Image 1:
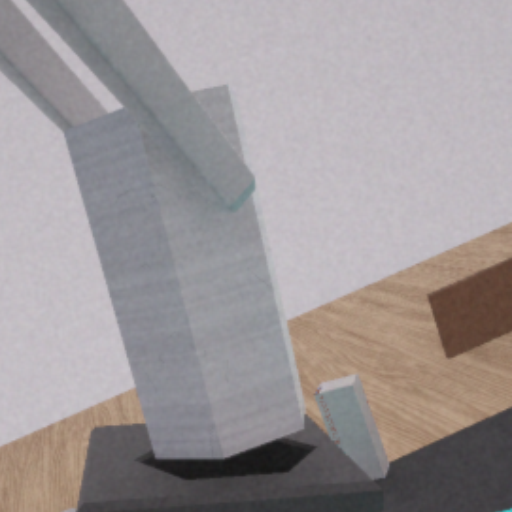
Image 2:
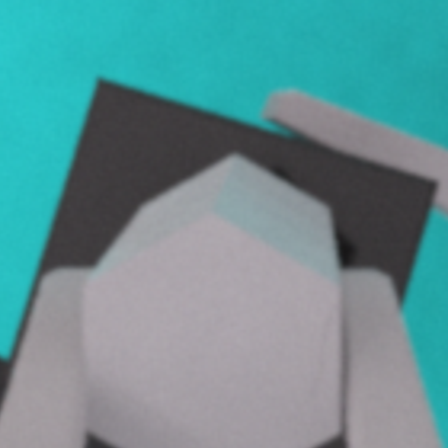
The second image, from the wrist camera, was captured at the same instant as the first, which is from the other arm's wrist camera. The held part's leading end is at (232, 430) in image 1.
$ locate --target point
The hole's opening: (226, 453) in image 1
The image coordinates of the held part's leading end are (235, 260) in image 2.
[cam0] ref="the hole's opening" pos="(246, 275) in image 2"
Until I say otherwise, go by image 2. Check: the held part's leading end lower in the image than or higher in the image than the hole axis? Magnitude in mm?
Higher, 2.3 mm

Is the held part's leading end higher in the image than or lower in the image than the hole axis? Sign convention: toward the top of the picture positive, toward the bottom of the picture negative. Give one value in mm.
2.3

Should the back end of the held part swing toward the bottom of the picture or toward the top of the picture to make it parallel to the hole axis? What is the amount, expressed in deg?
Up, 11°

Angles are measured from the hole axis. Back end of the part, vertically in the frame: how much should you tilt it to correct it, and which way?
11°, up

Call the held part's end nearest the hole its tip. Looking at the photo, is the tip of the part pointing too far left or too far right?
It's pointing too far right.

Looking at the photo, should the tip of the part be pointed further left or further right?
It should be pointed further left.

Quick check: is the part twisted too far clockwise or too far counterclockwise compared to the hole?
counterclockwise

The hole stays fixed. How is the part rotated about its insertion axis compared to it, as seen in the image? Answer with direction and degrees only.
counterclockwise 17 degrees
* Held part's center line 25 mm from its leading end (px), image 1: (201, 305)
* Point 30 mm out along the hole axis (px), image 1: (219, 295)
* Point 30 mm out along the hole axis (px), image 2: (250, 276)
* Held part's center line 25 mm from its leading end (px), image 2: (227, 294)
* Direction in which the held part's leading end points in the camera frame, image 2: [0.05, -0.11, 0.99]
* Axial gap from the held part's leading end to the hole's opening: 3.8 mm
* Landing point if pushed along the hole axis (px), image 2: (235, 260)
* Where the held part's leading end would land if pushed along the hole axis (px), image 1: (233, 449)

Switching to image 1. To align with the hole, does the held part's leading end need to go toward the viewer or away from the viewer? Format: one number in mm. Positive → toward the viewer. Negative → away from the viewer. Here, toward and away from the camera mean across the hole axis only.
2.6

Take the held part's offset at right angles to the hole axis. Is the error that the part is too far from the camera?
Yes
